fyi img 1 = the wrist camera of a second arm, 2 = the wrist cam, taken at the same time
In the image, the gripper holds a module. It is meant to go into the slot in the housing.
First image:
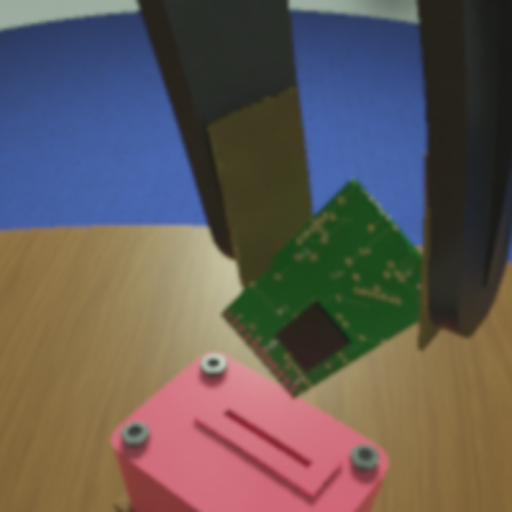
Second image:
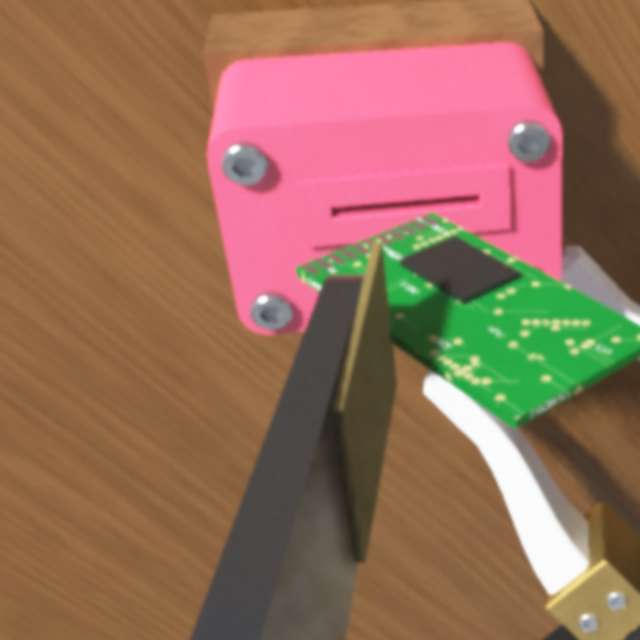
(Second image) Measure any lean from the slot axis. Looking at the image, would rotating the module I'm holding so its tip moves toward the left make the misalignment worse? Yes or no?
Yes
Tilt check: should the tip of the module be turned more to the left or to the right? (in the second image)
right
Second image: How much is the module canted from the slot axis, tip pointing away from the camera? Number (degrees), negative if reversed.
3.3
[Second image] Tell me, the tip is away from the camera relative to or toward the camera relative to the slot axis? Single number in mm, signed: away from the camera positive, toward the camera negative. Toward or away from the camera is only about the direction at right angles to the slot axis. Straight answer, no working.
-4.8
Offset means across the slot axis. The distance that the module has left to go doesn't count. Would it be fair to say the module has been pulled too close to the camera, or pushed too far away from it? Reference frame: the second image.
pulled
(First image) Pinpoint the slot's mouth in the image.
(266, 437)
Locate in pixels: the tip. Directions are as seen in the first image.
(258, 355)
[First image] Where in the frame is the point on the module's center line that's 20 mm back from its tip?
(310, 312)
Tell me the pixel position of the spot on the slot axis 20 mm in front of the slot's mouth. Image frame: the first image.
(270, 375)
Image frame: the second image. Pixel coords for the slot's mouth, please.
(407, 207)
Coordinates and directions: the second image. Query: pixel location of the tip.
(366, 242)
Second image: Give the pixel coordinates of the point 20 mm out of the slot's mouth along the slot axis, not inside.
(416, 274)
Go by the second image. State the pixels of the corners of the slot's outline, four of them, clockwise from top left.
(331, 208), (480, 195), (480, 205), (332, 218)
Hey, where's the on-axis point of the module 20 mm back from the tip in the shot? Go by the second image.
(452, 295)
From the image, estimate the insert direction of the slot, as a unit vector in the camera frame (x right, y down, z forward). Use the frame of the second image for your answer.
[-0.17, -0.55, 0.81]
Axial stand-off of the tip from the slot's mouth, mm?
17.8 mm
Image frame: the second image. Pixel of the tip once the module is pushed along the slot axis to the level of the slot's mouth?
(362, 183)
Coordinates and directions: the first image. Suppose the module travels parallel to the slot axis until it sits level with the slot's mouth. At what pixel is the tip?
(256, 410)
